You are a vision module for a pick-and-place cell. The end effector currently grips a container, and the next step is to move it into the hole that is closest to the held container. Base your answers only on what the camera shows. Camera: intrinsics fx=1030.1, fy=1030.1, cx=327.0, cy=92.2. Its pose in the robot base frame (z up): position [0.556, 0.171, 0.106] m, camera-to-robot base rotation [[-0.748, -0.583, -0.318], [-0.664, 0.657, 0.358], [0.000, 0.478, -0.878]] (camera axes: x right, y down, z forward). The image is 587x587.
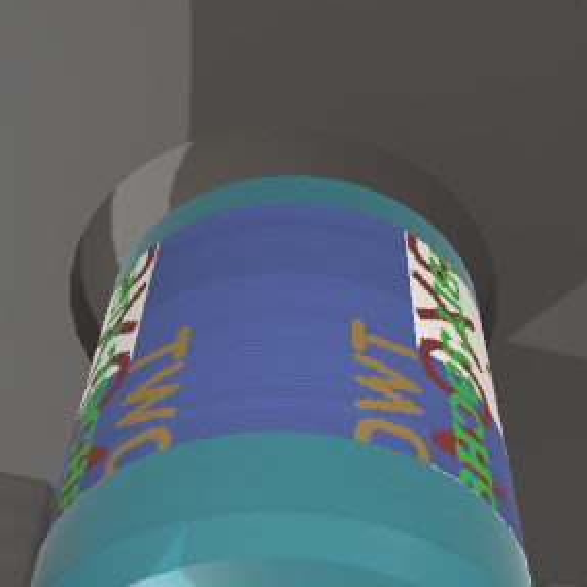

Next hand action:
It's lined up and straight, so slide it straight in.

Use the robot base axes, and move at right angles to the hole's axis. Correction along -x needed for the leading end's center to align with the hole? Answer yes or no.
no

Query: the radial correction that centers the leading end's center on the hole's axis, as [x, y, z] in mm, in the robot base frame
[1.0, 0.8, 0.0]

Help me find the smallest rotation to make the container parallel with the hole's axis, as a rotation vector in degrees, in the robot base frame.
[0, 0, 0]

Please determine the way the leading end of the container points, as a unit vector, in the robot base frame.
[0.00, 0.00, -1.00]

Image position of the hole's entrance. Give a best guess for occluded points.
(284, 310)

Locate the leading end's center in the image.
(295, 317)

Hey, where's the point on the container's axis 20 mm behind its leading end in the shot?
(289, 456)

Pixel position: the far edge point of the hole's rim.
(277, 460)

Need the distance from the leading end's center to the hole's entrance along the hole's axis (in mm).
1.2

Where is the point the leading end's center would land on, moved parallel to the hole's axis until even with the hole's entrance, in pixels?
(295, 310)
